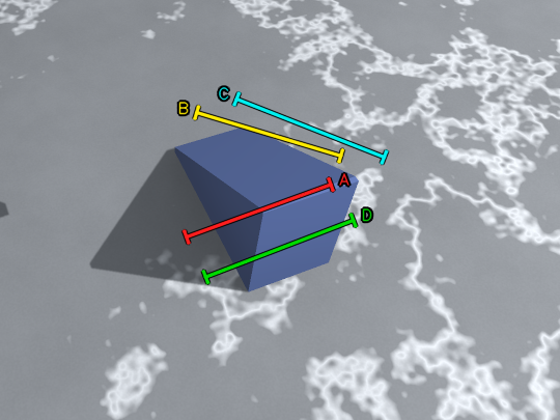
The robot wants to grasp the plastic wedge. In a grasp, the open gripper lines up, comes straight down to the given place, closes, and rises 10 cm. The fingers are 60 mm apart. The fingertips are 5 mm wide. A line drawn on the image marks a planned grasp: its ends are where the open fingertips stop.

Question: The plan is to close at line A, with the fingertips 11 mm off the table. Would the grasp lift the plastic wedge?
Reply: Yes
